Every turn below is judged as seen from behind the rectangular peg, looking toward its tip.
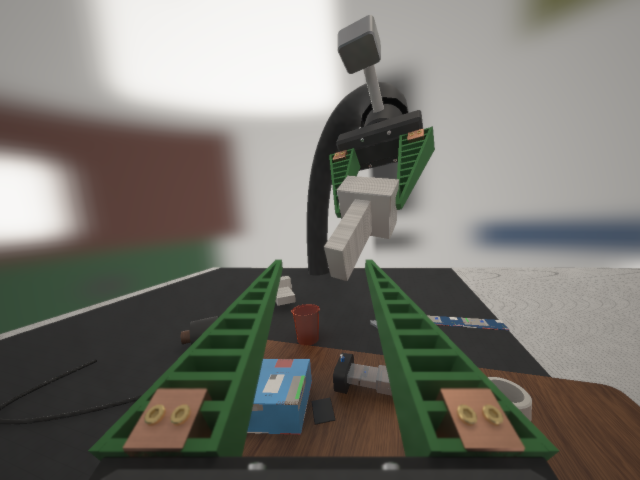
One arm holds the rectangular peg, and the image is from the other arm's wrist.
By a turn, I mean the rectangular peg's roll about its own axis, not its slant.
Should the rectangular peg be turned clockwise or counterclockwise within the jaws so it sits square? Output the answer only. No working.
clockwise
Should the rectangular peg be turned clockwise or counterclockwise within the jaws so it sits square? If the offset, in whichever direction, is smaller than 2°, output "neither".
clockwise
